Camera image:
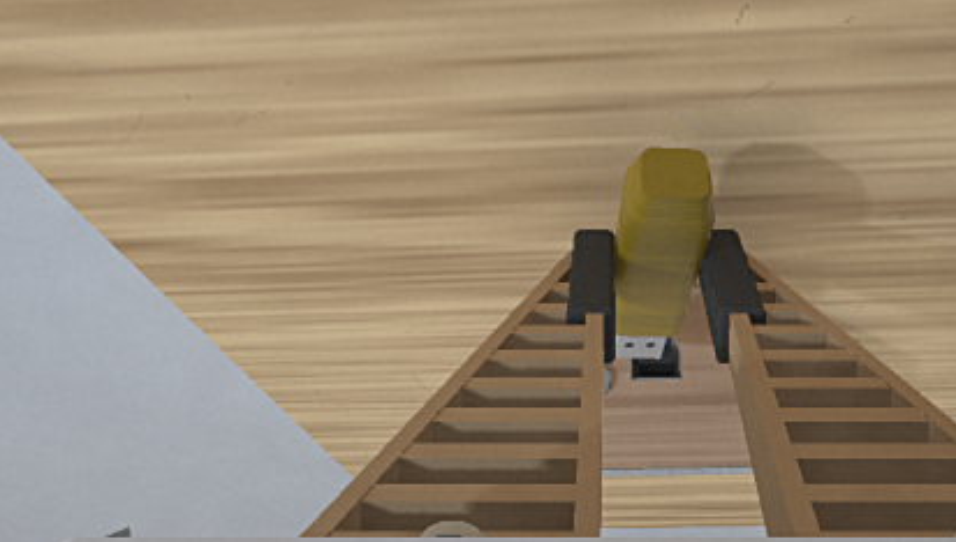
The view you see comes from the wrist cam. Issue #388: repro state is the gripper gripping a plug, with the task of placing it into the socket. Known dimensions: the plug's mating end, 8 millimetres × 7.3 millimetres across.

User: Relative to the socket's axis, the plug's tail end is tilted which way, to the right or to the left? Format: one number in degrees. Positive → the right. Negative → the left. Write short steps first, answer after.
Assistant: Tip at (636, 337)
50 mm back along its center line: (672, 182)
If it were straight, that would be at (614, 185)
The difference has a component of 58.2 px to the right
At about 7.59 px/mm, that's 58.2 / 7.59 = 7.7 mm
Its tail end leans asin(7.7 / 50) = 9° that way, so its tip points to the left
Final answer: 9

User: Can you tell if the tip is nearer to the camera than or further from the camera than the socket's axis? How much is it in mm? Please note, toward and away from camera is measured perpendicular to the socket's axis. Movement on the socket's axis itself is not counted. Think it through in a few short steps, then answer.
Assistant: Tip at (636, 337), socket at (655, 355)
Gap along the axis ≈ 11.2 mm
Pushed straight in, it lands at (639, 362)
Its miss has a component of 4.3 px nearer to the camera
Scale that way ≈ 5.41 px/mm
Offset = 4.3 / 5.41 = 0.8 mm
Final answer: nearer, 0.8 mm

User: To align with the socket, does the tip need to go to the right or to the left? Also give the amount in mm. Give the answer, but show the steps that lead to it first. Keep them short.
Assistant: Tip at (636, 337), socket at (655, 355)
Gap along the axis ≈ 11.2 mm
Pushed straight in, it lands at (639, 362)
Its miss has a component of 16.2 px to the left
Scale that way ≈ 5.45 px/mm
Offset = 16.2 / 5.45 = 3.0 mm
Final answer: right, 3.0 mm
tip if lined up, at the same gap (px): (652, 331)
